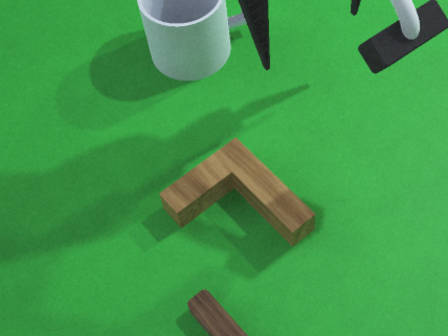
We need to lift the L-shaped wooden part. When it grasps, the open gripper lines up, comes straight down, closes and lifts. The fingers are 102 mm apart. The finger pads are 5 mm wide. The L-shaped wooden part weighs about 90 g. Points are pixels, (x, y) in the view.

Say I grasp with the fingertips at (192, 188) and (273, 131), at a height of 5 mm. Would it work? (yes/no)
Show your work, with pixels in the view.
Way in: a finger hits the L-shaped wooden part at (186, 179).
Answer: no
